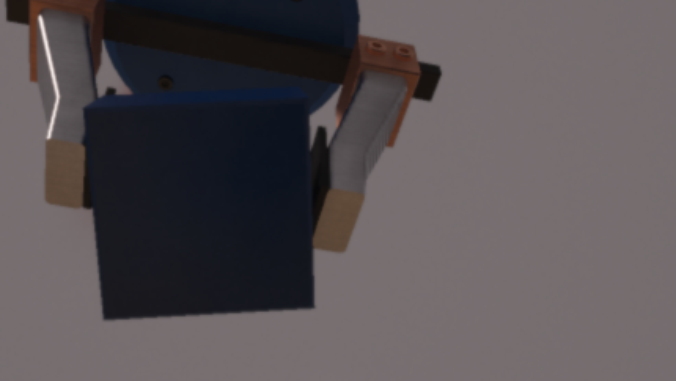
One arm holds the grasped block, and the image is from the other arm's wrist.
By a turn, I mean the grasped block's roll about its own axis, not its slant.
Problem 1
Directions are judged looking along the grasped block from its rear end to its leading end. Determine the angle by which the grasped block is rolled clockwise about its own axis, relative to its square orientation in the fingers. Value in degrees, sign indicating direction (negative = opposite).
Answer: 13
